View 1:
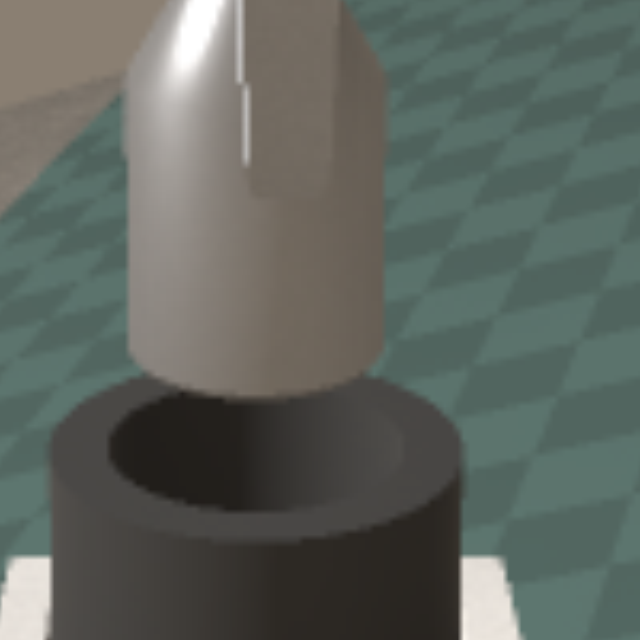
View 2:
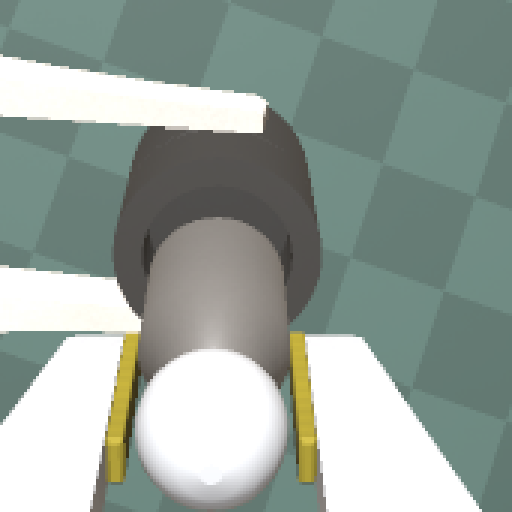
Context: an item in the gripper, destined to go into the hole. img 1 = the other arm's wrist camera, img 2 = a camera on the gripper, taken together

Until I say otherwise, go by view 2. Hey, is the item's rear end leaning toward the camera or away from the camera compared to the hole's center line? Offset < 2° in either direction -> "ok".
ok
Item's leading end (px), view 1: x=255, y=349
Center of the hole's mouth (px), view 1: x=255, y=443
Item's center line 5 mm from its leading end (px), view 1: x=255, y=274
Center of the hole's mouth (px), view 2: x=217, y=256
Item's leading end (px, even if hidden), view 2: x=216, y=278
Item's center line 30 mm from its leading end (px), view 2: x=212, y=417
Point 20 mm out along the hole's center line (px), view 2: x=214, y=334
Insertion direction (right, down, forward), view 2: [0.00, -0.28, 0.96]
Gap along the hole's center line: 6 mm
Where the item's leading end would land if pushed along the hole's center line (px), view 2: x=217, y=256
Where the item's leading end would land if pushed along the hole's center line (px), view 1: x=255, y=443
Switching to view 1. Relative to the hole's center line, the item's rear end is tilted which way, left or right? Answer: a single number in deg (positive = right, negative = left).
0
